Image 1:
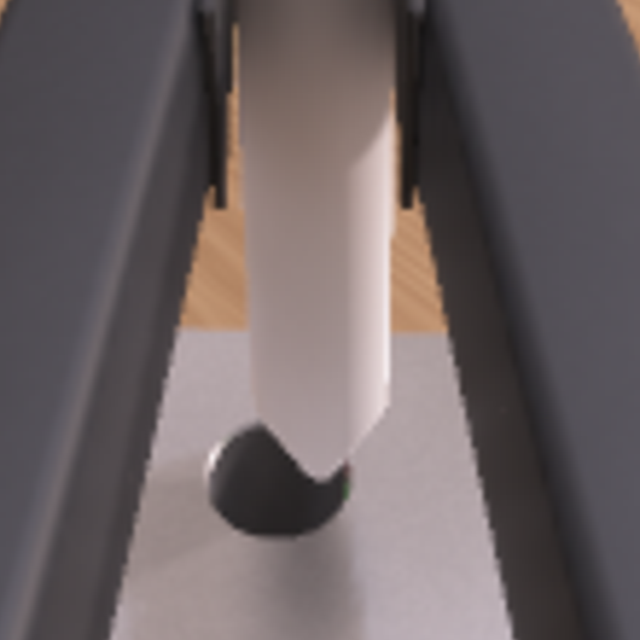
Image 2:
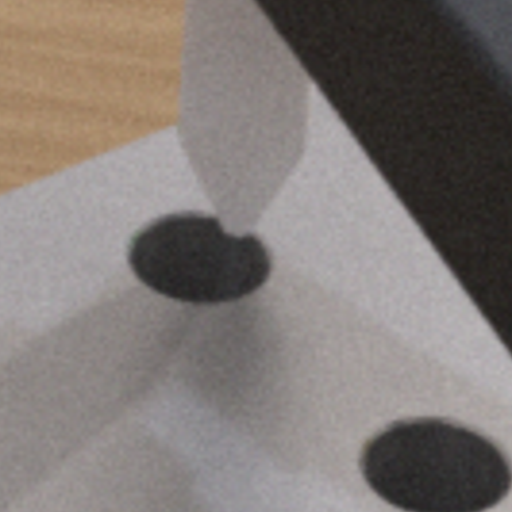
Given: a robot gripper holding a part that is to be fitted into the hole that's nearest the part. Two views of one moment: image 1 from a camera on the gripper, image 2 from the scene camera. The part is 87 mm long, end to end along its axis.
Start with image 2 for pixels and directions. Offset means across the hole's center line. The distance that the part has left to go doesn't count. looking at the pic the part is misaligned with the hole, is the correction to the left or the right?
to the left
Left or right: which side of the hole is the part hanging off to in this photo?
right
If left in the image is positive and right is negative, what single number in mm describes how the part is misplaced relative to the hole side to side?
-3 mm
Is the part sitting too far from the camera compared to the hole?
Yes
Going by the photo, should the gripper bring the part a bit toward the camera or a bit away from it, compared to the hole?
A bit toward the camera, 2 mm.
